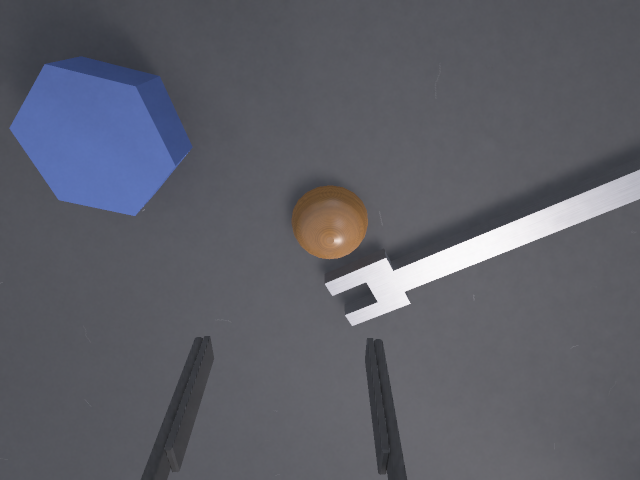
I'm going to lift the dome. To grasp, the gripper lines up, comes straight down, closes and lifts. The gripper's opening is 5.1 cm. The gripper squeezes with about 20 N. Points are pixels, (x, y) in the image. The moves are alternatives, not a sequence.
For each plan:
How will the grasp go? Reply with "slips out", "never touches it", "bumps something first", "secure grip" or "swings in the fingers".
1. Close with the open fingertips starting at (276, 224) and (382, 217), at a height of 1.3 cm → slips out
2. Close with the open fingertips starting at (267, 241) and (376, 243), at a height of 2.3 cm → never touches it
